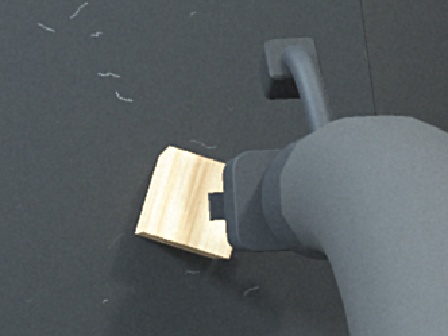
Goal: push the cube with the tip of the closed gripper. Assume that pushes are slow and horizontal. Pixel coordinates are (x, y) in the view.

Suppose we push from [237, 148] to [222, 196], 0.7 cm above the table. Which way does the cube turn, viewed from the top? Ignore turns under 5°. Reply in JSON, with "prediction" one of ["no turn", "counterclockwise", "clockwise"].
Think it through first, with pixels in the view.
In the view, it goes mostly down.
The center of mass is at [192, 205]. Projected to the push's height, it's at [187, 206].
The push's line passes right of the center of mass.
Pushing down, right of the center of mass, turns it clockwise.
Answer: {"prediction": "clockwise"}
